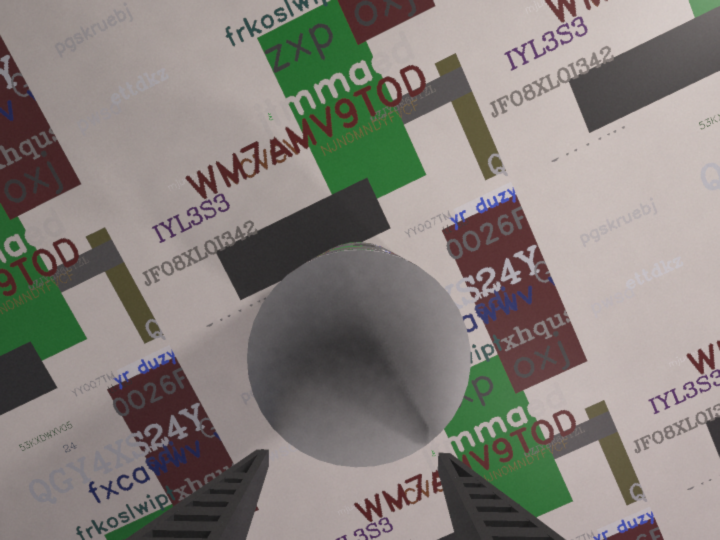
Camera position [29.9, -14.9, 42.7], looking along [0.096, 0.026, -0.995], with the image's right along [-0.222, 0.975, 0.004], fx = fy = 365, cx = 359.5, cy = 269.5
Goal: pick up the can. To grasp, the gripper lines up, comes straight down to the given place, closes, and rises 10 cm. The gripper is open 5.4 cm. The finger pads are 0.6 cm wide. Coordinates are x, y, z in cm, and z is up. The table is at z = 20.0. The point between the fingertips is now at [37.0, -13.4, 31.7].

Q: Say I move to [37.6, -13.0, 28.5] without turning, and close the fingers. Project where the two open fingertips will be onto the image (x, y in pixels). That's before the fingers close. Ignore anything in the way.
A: [295, 426] and [427, 429]

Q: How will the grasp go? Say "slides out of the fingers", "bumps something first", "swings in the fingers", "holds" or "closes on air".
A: slides out of the fingers
